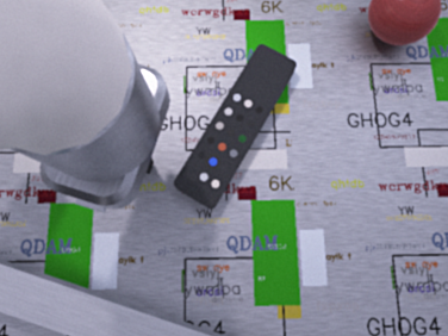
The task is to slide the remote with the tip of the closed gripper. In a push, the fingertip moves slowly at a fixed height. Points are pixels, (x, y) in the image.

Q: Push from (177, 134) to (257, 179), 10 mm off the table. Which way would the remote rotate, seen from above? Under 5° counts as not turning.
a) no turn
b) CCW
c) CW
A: b
